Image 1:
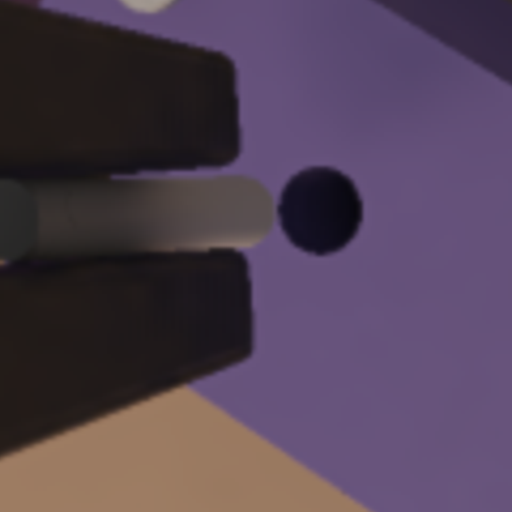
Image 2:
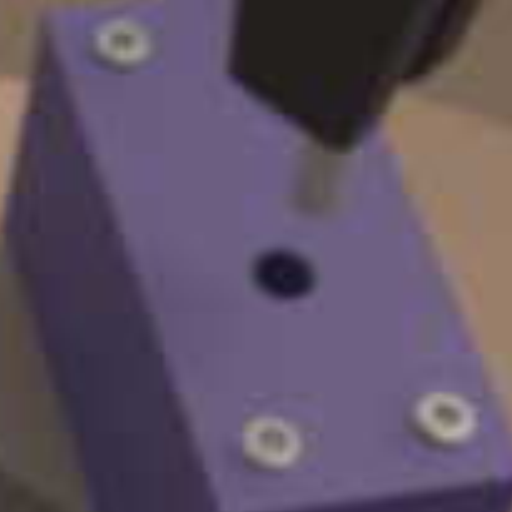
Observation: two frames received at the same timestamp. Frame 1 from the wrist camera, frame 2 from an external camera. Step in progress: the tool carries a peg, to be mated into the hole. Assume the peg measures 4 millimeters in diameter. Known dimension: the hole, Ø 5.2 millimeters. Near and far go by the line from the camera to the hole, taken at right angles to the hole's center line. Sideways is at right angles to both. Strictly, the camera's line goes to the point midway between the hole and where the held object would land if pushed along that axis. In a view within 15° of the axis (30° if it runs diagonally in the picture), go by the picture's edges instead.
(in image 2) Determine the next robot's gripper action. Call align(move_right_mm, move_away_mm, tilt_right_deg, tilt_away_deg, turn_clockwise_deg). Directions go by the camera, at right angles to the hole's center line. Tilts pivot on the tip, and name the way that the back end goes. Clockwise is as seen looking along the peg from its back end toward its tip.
align(-0.4, 0.4, 0, 0, 0)
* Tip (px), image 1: x=241, y=211
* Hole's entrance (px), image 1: x=320, y=210
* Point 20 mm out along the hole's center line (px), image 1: x=192, y=218
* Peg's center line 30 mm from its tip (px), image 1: x=14, y=220
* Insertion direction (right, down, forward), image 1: [0.41, -0.02, 0.91]
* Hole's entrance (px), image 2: x=283, y=274
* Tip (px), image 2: x=313, y=198
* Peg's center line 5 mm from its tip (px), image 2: x=325, y=161
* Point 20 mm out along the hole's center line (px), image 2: x=331, y=128
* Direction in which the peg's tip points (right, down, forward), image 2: [0.02, 0.64, 0.77]
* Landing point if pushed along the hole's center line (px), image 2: x=287, y=279
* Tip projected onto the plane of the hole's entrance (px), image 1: x=311, y=207

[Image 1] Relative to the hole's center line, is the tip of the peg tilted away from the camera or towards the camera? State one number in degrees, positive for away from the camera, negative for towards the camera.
0

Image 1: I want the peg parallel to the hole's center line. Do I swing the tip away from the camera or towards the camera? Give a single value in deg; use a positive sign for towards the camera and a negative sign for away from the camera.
0
